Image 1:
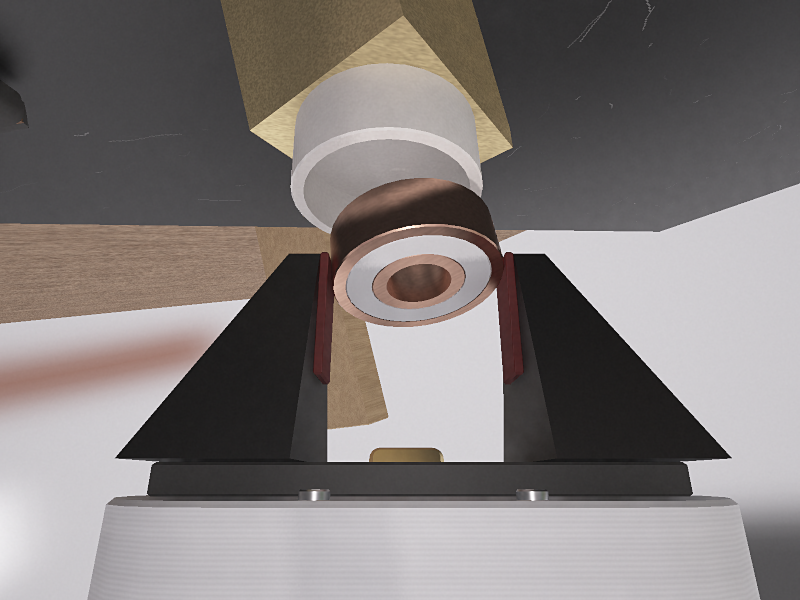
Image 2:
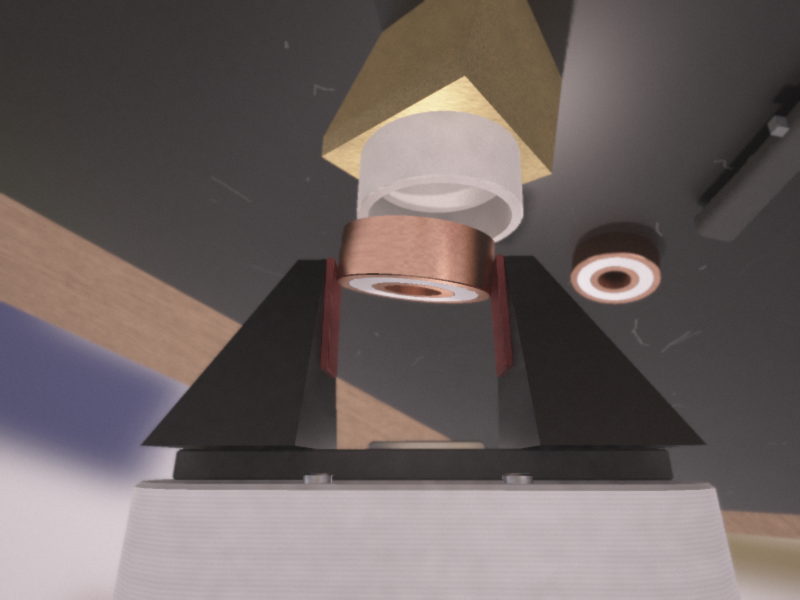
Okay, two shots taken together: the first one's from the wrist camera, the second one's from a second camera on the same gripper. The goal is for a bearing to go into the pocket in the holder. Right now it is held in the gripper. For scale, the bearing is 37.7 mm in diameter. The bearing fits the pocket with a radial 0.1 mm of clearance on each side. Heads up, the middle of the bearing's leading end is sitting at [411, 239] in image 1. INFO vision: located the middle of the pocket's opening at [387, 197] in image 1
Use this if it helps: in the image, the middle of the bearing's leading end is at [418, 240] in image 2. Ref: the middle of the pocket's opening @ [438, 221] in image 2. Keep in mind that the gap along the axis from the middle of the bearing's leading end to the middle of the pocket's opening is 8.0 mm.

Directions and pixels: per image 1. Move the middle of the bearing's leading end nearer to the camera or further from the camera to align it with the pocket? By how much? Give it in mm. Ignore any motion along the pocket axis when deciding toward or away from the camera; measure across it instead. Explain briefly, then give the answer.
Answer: Image 1: leading end at [411, 239], pocket at [387, 197]
Image 2: leading end at [418, 240], pocket at [438, 221]
Let g be the gap along the axis, d the offset away from image 1's camera, and s the offset to the right in image 1
s ≈ 5.2 mm
In image 1 it looks 9.6 mm out along the axis: 0.81 g + 0.59 d - 0.02 s = 9.6
In image 2 it looks 4.6 mm out along the axis: 0.89 g - 0.45 d - 0.01 s = 4.6
Solving: g = 8.0 mm, d = 5.5 mm
=> 5.5 mm nearer
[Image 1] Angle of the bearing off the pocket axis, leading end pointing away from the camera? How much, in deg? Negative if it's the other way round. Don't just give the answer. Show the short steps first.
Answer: If it were straight, the bearing would be seen about 59° from end-on
It's seen about 50° from end-on
Its back end leans 59 - 50 = 9° nearer to the camera, so its leading end points further from the camera
=> 9
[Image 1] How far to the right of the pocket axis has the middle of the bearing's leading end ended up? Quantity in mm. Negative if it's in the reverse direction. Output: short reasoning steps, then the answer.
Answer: Leading end at [411, 239], pocket at [387, 197]
Gap along the axis ≈ 8.0 mm
Pushed straight in, it lands at [410, 210]
Its miss has a component of 22.2 px to the right
Scale that way ≈ 4.27 px/mm
Offset = 22.2 / 4.27 = 5.2 mm
=> 5.2
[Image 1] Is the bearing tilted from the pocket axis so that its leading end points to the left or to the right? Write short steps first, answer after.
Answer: Leading end at [411, 239]
10 mm back along its center line: [417, 273]
If it were straight, that would be at [413, 277]
The difference has a component of 3.9 px to the right
At about 4.48 px/mm, that's 3.9 / 4.48 = 0.9 mm
Its back end leans asin(0.9 / 10) = 5° that way, so its leading end points to the left
=> Left
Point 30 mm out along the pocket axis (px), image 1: [390, 319]
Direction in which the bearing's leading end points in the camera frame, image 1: [-0.11, -0.83, 0.54]
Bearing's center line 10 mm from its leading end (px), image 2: [414, 279]
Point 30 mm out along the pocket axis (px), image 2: [438, 331]
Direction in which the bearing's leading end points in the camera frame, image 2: [0.10, -0.99, 0.13]
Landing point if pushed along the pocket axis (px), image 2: [418, 211]
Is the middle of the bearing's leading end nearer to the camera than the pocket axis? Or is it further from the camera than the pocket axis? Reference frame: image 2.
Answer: Nearer
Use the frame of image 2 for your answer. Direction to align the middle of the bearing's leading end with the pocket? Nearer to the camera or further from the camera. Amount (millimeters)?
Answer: 5.4 mm further
